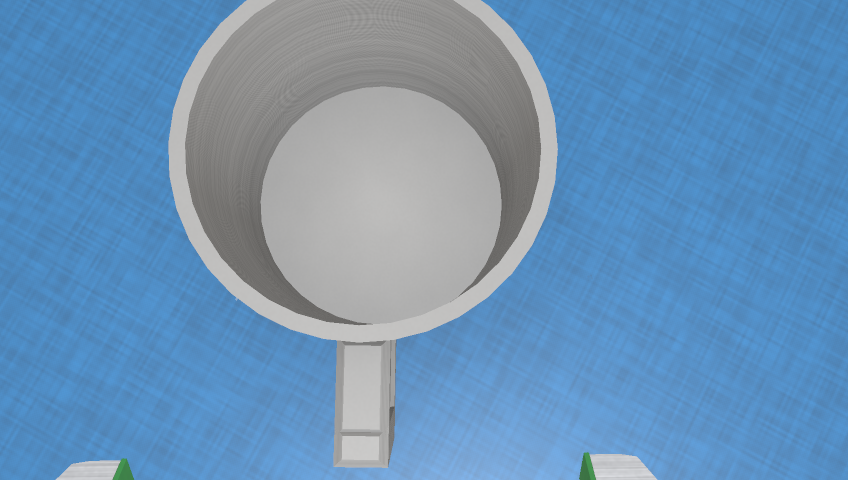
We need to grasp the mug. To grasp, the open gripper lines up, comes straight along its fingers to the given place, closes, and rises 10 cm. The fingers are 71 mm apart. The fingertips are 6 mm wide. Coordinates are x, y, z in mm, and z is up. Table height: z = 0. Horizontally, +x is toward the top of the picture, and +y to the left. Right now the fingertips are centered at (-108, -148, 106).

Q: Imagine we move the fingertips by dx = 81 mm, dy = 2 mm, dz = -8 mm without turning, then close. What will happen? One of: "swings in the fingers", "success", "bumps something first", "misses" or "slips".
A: misses
